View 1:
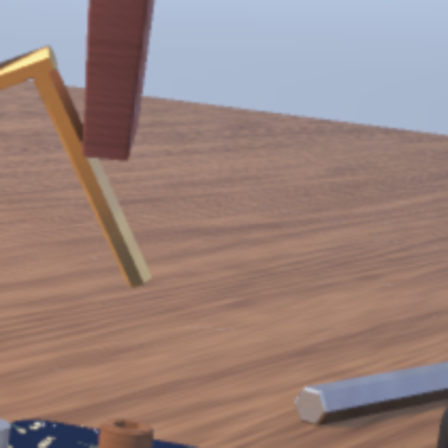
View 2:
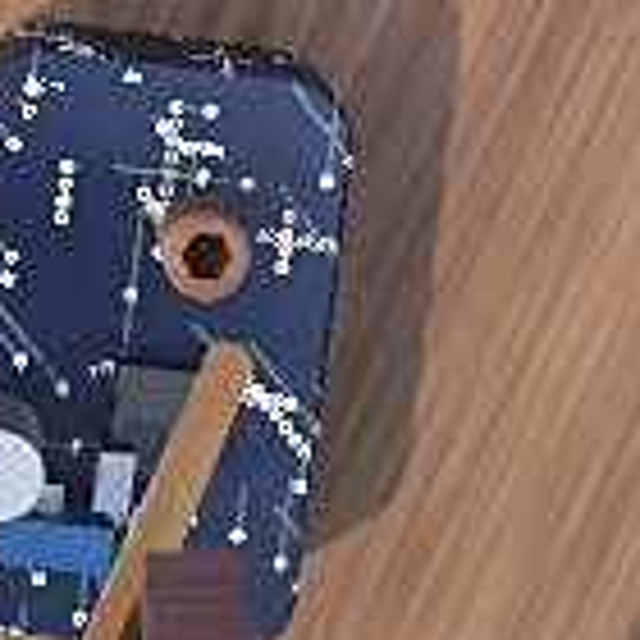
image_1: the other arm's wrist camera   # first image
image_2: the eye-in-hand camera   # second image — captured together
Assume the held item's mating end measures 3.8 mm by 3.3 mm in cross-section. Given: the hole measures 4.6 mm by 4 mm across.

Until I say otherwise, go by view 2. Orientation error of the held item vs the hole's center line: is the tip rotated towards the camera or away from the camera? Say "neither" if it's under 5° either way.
towards
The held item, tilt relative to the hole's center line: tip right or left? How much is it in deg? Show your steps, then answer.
Tip at x=231, y=357
20 mm back along its center line: x=141, y=571
If it were straight, that would be at x=270, y=480
The difference has a component of 152.8 px left
At about 15.05 px/mm, that's 152.8 / 15.05 = 10.2 mm
Its rear end leans asin(10.2 / 20) = 31° that way, so its tip points right
Answer: right, 31°
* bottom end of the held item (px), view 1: x=139, y=281
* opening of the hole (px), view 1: x=127, y=424
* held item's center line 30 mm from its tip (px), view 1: x=59, y=105
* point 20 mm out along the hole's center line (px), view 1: x=142, y=291
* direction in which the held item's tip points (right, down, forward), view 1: [0.43, 0.78, 0.45]
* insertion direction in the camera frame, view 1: [-0.08, 0.97, 0.22]
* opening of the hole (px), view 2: x=207, y=256
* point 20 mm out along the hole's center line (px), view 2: x=236, y=347
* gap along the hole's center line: 21.5 mm
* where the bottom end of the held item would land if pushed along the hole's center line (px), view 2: x=200, y=258
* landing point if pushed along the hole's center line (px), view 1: x=123, y=424
